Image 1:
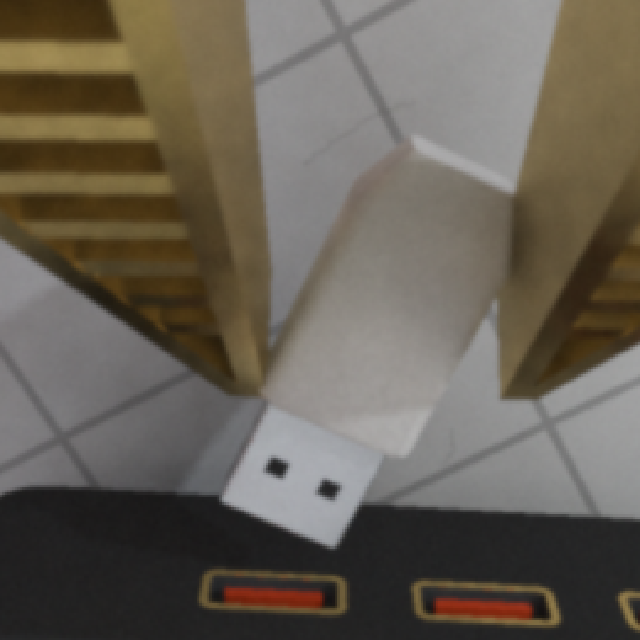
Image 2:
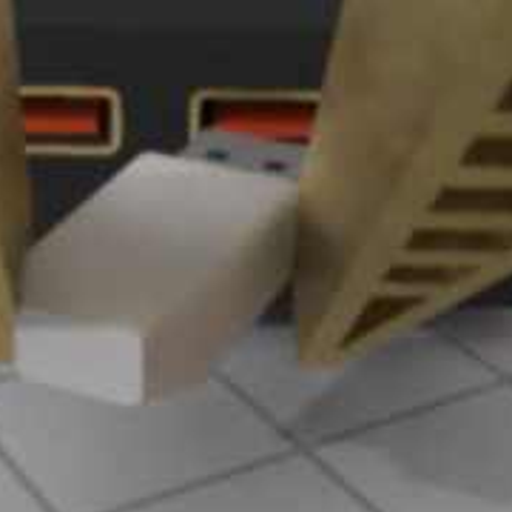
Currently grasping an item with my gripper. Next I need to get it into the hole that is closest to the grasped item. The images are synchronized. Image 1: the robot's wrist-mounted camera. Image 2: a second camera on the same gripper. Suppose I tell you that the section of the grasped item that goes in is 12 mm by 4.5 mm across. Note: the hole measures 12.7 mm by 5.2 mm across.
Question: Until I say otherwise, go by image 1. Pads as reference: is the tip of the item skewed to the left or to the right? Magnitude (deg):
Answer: 25° left
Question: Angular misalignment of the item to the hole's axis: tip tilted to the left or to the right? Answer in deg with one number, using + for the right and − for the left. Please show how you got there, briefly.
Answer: Tip at [278, 515]
30 mm back along its center line: [420, 245]
If it were straight, that would be at [296, 213]
The difference has a component of 126.2 px to the right
At about 11.43 px/mm, that's 126.2 / 11.43 = 11.0 mm
Its rear end leans asin(11.0 / 30) = 22° that way, so its tip points to the left
Answer: -22
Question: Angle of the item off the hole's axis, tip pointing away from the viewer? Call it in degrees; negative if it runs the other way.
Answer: 1
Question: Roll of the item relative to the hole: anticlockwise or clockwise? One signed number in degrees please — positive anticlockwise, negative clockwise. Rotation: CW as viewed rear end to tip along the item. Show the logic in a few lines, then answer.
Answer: Across its tip, its midline runs from [221, 490] to [335, 538]
Matched to the hole, that would run from [221, 491] to [335, 538]
So it's rolled about 1° clockwise
Answer: -1
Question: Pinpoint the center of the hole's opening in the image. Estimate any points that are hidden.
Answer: [274, 592]
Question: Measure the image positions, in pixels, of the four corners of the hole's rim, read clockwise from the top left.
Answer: [211, 574], [338, 581], [338, 610], [206, 603]
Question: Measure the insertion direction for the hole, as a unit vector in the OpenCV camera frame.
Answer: [-0.07, 0.92, 0.37]
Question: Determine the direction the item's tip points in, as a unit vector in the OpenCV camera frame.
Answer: [-0.43, 0.83, 0.34]
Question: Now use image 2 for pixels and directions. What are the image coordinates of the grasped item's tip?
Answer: [267, 161]
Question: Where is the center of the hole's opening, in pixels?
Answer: [265, 124]
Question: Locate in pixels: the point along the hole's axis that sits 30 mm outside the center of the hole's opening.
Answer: [273, 272]
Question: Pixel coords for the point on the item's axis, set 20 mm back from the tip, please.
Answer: [179, 251]
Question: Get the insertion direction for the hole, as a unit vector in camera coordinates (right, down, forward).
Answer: [0.06, -0.48, 0.87]
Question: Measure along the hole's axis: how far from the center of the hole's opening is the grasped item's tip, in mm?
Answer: 8.6 mm
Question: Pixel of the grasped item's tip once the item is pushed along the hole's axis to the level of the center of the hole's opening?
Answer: [265, 124]
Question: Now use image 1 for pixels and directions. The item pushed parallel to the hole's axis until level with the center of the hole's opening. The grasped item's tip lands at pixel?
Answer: [274, 591]
